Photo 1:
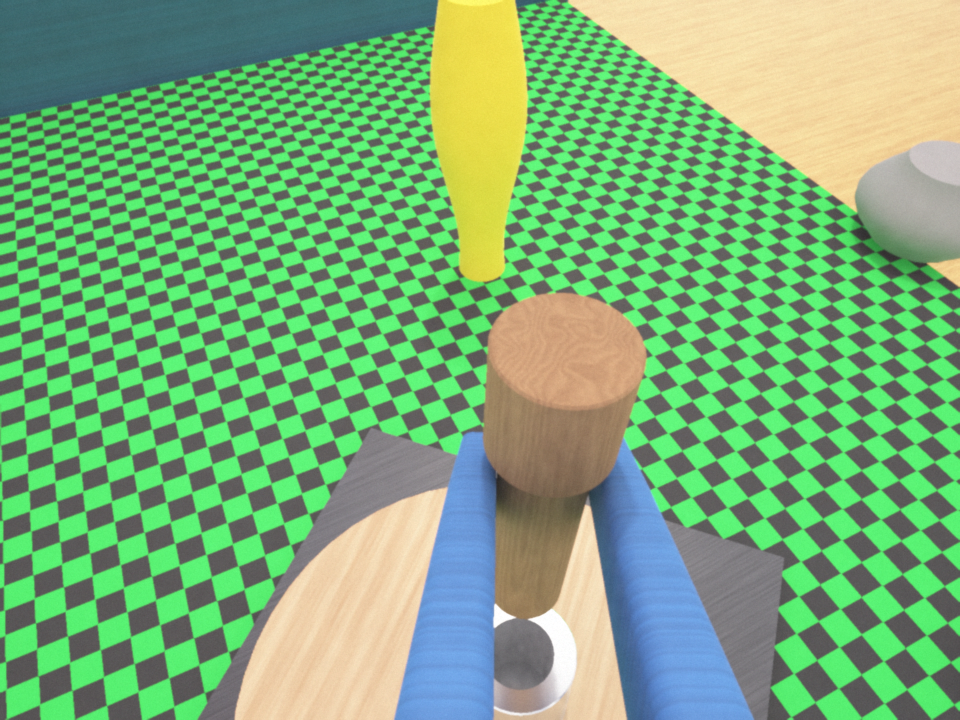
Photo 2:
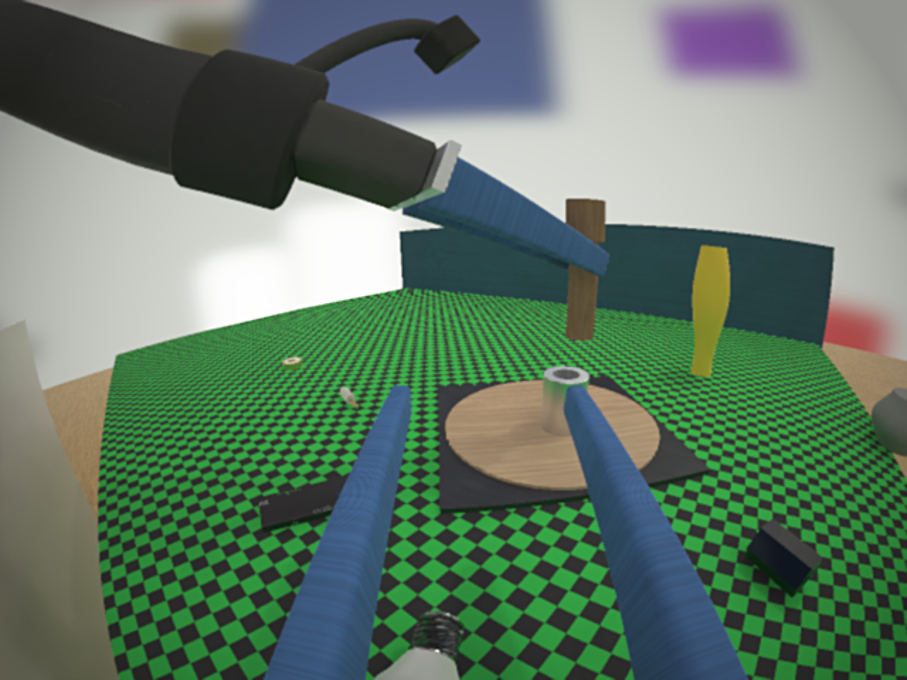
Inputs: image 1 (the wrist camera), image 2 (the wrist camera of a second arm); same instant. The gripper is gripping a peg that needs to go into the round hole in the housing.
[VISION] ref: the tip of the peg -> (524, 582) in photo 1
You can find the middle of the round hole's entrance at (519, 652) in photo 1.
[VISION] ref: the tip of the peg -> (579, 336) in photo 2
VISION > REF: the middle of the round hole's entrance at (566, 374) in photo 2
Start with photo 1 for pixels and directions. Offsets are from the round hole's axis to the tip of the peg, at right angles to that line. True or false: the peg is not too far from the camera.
False
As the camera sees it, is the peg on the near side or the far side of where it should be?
the far side
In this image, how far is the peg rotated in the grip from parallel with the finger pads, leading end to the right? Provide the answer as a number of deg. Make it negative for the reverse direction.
-2.7
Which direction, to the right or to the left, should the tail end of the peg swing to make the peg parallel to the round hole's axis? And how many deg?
2.7 degrees left
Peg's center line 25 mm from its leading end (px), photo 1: (532, 538)
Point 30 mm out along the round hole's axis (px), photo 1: (522, 611)
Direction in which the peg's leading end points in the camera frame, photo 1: [-0.03, 0.66, 0.75]
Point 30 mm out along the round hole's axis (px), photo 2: (568, 333)
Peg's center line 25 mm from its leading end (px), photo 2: (582, 301)
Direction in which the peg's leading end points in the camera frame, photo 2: [0.02, 0.94, 0.34]
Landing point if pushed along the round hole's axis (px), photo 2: (577, 372)
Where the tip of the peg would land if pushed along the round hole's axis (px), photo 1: (521, 620)
